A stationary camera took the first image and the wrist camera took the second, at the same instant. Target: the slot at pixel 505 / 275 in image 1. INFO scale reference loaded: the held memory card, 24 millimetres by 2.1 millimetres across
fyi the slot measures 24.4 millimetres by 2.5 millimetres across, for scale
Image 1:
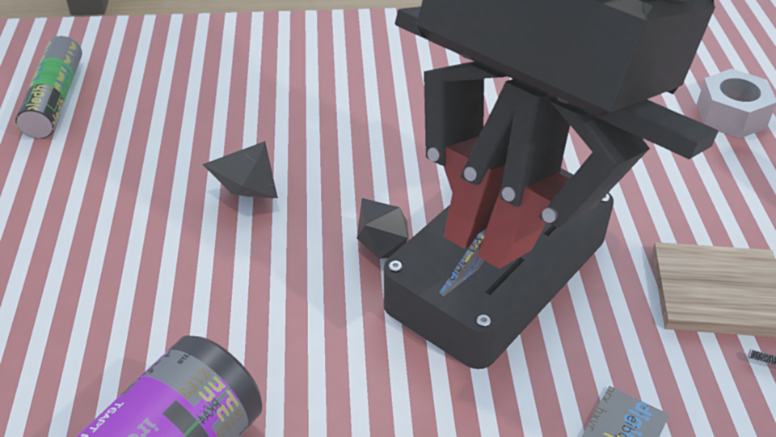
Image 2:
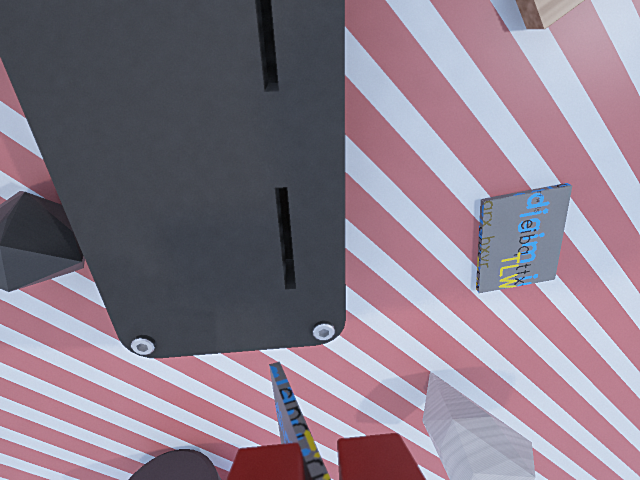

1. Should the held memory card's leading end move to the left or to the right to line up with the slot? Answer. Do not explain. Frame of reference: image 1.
right

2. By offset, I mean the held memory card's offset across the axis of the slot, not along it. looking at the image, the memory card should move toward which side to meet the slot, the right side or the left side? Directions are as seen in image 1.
the right side

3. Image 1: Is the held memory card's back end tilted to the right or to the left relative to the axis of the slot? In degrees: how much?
21° right

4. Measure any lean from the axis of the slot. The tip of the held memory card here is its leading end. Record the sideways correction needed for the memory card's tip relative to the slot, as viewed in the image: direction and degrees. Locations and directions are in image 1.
Right, 21°

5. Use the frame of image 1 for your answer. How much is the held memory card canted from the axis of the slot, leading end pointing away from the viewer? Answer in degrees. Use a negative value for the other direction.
-5

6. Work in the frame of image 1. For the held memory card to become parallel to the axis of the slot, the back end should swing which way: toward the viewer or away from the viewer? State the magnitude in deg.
5° toward

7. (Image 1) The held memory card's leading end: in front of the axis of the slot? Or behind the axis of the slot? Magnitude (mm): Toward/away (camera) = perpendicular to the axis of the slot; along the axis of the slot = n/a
23.2 mm in front

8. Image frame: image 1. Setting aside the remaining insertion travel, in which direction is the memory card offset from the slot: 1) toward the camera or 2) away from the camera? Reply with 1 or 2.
1

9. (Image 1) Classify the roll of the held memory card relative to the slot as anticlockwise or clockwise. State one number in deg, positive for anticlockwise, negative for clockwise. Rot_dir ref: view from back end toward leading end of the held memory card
0
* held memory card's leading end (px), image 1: (459, 280)
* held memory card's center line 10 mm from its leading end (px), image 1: (471, 263)
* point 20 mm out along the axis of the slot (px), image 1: (510, 240)
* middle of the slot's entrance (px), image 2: (286, 242)
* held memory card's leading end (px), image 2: (281, 414)
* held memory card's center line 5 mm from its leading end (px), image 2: (288, 431)
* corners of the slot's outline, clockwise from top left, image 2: (274, 187), (287, 186), (296, 288), (285, 289)
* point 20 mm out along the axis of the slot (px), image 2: (285, 303)
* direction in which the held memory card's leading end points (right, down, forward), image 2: [-0.33, -0.22, 0.92]
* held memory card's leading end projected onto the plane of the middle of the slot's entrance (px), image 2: (283, 343)
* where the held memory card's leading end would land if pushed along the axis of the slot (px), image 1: (455, 314)
